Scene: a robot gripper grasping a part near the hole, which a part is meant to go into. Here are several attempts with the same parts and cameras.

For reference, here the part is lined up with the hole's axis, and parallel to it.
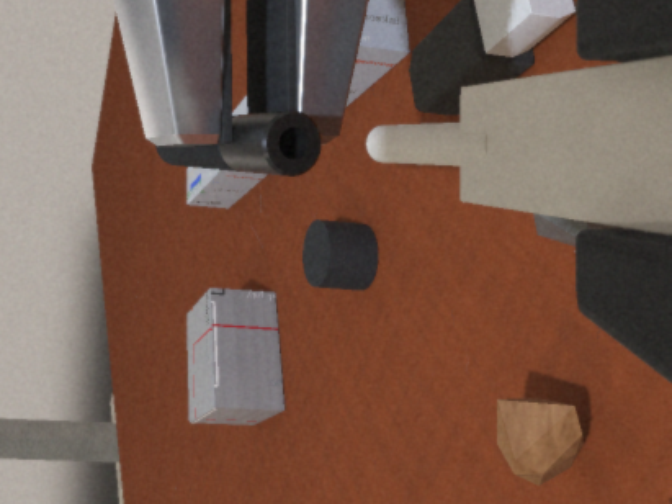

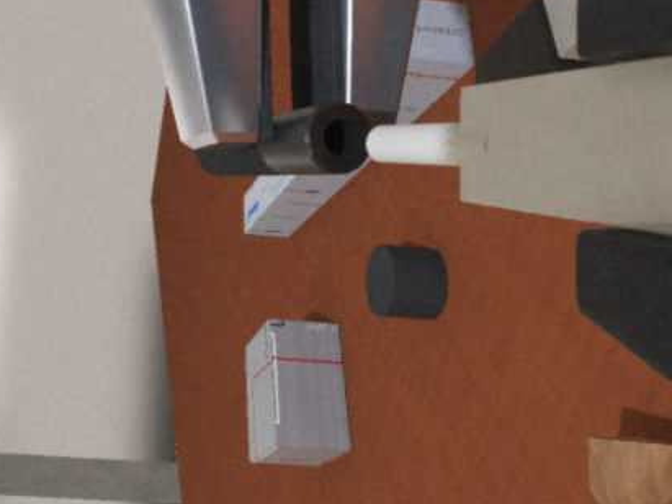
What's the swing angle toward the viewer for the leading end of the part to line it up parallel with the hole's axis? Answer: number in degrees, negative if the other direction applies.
-4
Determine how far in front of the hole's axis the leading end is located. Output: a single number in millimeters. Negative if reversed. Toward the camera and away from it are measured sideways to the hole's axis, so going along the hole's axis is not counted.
0
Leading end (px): [381, 143]
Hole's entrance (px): [340, 137]
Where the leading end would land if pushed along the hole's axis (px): [342, 147]
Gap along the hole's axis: 8 mm

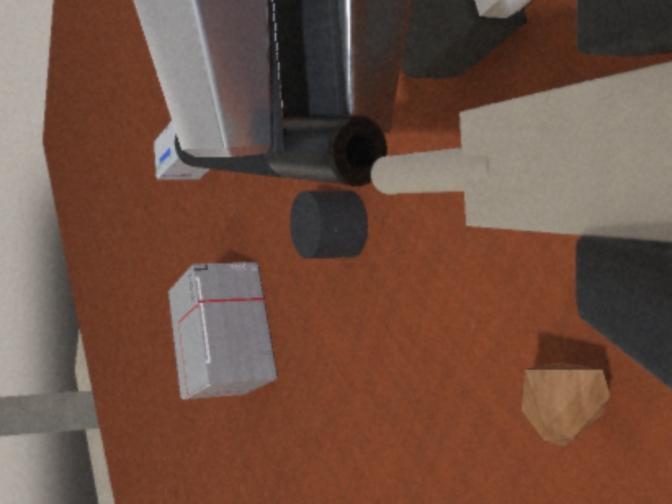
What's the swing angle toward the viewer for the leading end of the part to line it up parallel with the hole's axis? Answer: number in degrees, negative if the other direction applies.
6
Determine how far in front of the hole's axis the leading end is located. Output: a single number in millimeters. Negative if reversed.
4
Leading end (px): [386, 175]
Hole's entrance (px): [360, 151]
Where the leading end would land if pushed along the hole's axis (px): [329, 169]
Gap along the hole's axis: 9 mm

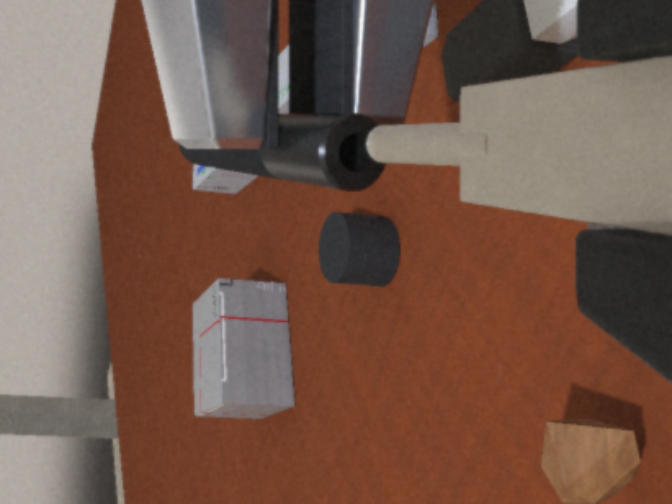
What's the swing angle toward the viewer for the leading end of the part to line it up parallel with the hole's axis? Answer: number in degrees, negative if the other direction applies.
0
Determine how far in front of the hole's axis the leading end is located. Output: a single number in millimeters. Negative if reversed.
-1
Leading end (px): [381, 143]
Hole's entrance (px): [356, 152]
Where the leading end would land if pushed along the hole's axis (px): [364, 142]
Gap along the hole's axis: 3 mm

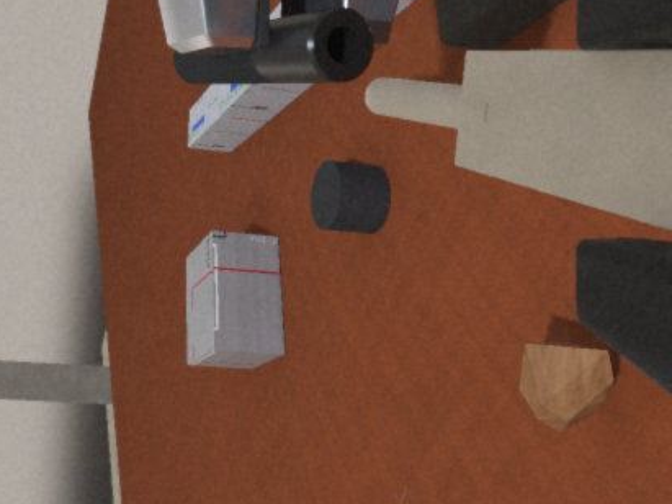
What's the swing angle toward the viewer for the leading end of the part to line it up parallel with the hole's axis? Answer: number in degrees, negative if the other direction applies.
0
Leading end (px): [380, 95]
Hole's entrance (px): [343, 44]
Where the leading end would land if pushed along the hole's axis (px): [342, 95]
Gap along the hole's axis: 7 mm

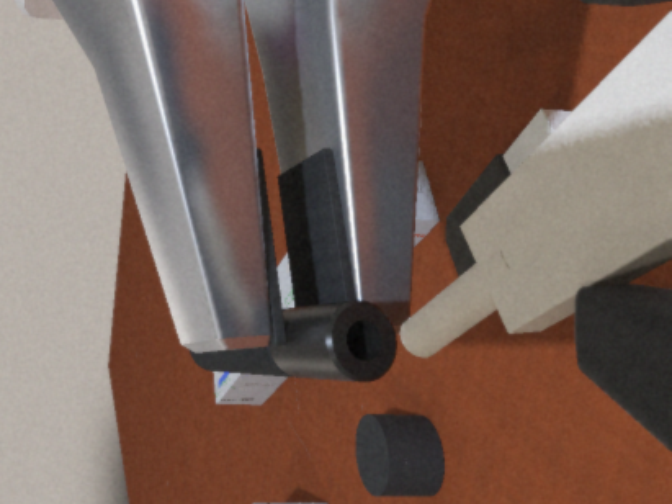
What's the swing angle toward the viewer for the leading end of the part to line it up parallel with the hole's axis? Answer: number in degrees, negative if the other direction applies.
2
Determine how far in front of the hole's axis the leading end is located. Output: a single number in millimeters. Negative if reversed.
-1
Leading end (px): [417, 339]
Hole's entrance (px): [364, 340]
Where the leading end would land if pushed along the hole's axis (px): [375, 340]
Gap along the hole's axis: 7 mm
